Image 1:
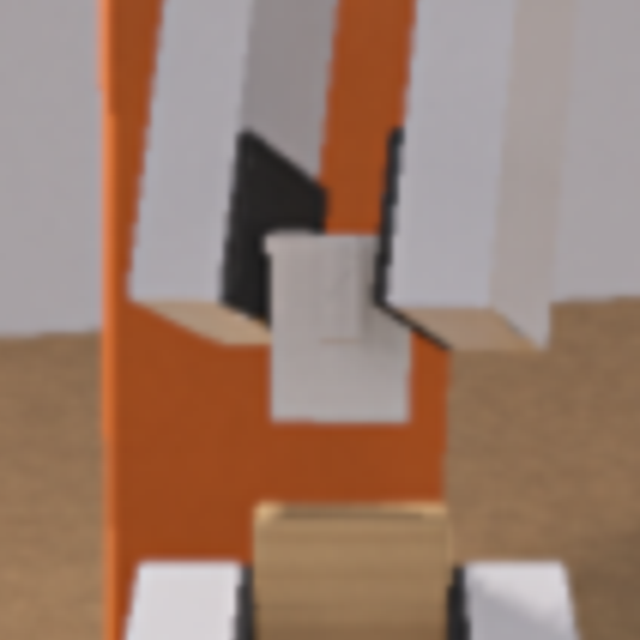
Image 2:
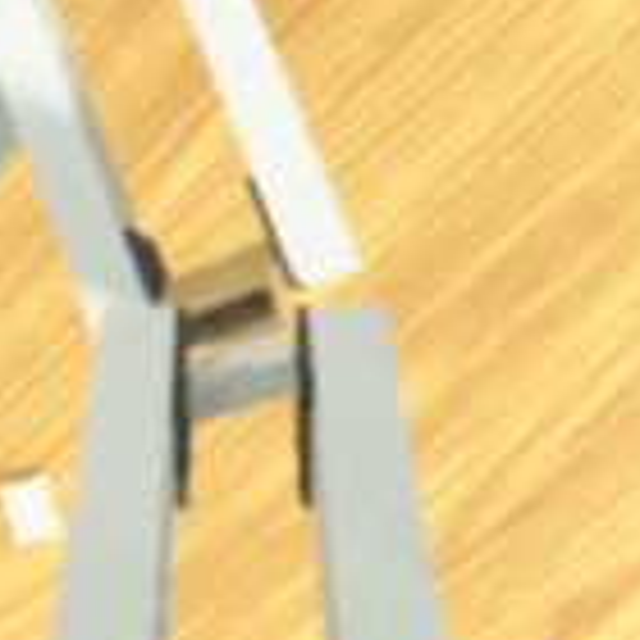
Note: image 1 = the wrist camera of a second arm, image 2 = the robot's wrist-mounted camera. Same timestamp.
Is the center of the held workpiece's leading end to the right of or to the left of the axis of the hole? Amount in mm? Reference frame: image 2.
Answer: Right, 3 mm
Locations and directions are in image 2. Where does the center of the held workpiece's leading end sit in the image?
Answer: (245, 356)
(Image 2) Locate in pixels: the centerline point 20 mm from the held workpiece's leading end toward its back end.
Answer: (242, 389)
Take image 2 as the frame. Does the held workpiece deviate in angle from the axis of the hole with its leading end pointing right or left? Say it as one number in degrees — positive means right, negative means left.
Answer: 1
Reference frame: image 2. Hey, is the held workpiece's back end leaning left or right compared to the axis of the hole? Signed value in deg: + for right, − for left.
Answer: -1
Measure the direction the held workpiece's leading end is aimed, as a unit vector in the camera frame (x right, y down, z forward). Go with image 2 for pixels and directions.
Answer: [0.06, -0.15, 0.99]
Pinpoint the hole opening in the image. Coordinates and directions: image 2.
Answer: (228, 318)
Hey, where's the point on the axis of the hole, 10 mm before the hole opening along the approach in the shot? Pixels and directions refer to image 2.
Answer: (227, 333)
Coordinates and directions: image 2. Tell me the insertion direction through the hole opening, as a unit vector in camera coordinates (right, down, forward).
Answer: [0.04, -0.19, 0.98]
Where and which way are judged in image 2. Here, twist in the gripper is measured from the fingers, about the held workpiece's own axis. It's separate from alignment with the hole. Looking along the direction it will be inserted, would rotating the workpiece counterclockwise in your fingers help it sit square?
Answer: No
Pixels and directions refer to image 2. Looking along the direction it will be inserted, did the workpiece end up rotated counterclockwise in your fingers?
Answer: Yes
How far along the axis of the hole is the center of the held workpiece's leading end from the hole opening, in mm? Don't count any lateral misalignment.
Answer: 10 mm
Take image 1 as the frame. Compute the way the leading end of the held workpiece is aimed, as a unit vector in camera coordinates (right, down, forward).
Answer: [-0.01, 0.99, 0.17]
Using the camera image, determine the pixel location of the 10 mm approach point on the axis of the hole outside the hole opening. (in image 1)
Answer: (351, 427)
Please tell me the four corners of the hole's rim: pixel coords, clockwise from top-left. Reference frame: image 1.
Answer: (281, 509), (421, 509), (423, 518), (279, 518)
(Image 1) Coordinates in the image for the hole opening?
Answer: (351, 513)
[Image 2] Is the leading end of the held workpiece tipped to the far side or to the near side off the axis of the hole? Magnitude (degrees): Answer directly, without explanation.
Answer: Far side, 2°
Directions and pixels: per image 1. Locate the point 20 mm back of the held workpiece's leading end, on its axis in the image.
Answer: (341, 245)
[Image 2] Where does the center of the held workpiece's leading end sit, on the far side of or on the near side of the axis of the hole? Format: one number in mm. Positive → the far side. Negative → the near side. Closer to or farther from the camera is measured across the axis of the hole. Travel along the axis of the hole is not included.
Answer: 4
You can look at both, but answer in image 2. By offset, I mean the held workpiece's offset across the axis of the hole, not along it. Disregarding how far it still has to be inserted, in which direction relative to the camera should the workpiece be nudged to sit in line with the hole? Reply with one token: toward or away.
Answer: toward
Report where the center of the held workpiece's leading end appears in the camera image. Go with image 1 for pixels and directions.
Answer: (340, 418)
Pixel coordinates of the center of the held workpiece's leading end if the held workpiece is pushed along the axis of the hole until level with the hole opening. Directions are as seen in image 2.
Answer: (245, 339)
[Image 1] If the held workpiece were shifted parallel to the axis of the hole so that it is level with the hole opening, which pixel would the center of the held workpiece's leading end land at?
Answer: (340, 506)
